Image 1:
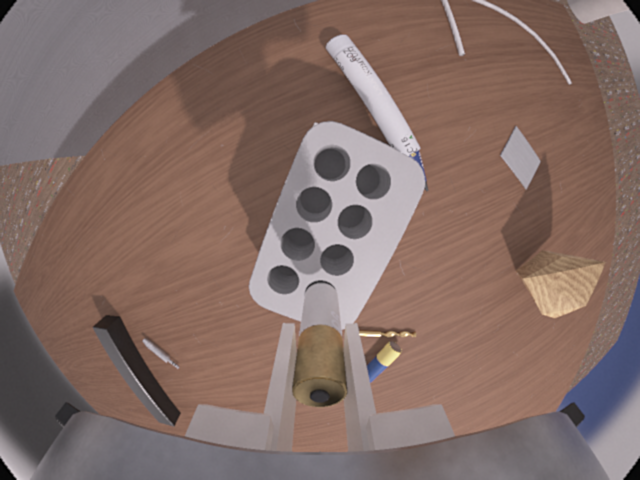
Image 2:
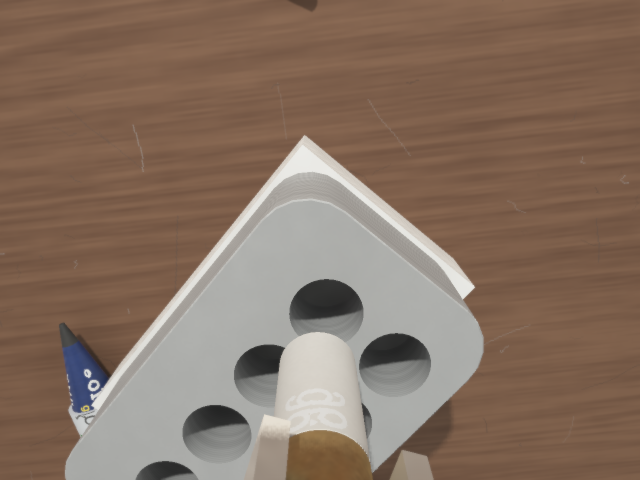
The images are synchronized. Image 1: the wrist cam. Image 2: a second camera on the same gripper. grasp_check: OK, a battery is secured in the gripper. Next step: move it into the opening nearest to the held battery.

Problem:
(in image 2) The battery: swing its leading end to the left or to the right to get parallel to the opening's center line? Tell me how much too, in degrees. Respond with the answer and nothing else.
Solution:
0°
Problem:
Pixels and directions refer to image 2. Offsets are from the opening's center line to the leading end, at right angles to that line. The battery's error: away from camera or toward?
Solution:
Away from the camera.
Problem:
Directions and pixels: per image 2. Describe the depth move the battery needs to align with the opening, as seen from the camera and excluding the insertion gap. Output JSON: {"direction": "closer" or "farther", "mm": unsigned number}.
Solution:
{"direction": "closer", "mm": 5}
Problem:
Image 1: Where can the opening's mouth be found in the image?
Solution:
(320, 294)
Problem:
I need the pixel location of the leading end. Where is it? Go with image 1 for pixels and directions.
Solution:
(321, 297)
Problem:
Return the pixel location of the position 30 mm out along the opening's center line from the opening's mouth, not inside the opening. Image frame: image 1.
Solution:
(320, 333)
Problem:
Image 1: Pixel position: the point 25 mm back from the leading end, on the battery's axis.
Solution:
(320, 334)
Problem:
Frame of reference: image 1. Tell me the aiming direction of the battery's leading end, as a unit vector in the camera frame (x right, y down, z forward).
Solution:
[0.01, -0.29, 0.96]
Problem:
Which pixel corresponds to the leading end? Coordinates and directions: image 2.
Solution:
(317, 365)
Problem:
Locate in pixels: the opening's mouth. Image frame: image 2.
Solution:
(326, 313)
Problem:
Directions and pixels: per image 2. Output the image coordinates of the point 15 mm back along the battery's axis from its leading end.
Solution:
(318, 413)
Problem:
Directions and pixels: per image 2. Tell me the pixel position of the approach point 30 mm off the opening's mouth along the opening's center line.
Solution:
(329, 397)
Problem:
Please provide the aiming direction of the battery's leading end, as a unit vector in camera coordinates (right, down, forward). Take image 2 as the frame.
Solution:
[-0.01, -0.30, 0.95]
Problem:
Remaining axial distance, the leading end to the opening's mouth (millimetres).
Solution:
12 mm
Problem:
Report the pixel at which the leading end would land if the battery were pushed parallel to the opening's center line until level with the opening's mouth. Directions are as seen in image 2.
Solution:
(317, 335)
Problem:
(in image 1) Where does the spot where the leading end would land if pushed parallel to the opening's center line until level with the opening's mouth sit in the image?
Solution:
(321, 284)
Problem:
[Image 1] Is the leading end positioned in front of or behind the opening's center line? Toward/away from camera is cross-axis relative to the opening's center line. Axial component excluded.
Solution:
in front
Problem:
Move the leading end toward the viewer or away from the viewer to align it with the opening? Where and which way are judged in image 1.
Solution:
away
